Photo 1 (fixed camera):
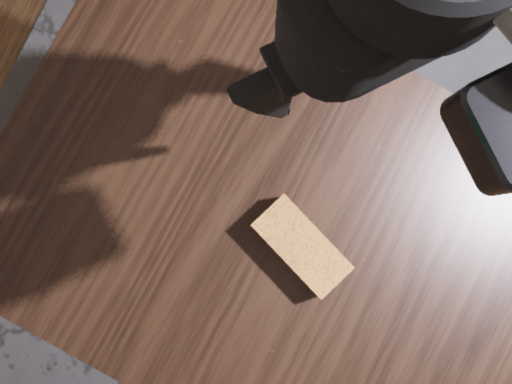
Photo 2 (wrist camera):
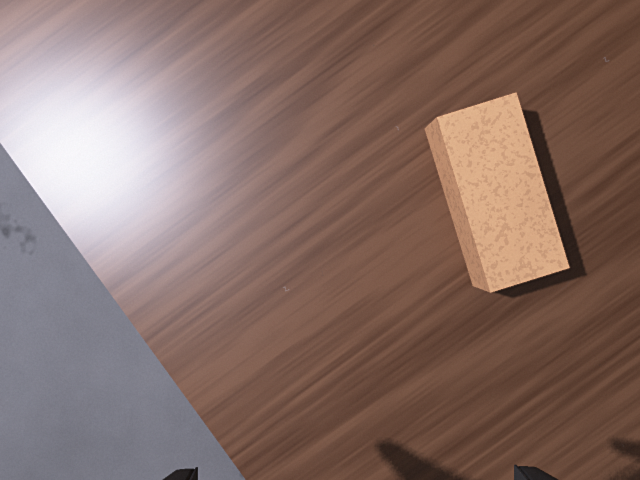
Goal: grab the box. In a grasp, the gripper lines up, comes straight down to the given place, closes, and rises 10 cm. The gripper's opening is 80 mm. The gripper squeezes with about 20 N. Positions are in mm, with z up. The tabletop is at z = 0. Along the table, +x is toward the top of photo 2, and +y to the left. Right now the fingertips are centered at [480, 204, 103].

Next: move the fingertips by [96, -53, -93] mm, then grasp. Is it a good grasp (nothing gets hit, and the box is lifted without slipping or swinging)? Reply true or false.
true

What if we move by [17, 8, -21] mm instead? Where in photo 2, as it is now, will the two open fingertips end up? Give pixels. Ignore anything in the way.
[185, 385] and [462, 384]

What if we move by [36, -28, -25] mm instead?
[311, 316] and [582, 315]

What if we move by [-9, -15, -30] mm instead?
[267, 461] and [529, 459]
